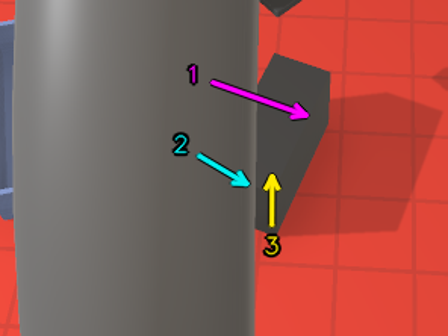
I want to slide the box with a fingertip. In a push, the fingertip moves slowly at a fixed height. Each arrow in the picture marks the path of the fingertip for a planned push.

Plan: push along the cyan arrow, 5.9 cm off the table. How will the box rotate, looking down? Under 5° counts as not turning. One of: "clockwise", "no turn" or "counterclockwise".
counterclockwise
